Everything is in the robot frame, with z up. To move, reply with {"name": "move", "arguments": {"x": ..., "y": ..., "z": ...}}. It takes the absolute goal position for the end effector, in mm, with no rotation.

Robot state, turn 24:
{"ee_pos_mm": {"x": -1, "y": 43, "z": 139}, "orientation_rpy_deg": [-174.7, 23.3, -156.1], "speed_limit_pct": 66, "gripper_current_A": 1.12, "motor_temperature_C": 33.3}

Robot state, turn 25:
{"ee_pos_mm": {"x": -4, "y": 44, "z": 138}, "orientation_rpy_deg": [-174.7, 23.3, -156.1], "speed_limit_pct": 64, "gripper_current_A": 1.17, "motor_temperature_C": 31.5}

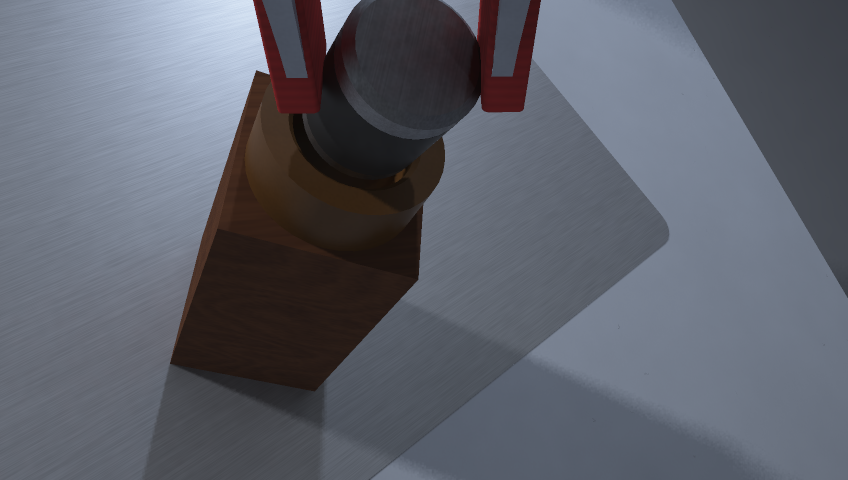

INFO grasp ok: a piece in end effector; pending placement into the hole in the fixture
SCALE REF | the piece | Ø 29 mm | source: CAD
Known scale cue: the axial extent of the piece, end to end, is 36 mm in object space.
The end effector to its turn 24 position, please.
{"name": "move", "arguments": {"x": -1, "y": 43, "z": 139}}

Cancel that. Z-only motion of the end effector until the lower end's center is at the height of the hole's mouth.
{"name": "move", "arguments": {"x": -4, "y": 44, "z": 134}}
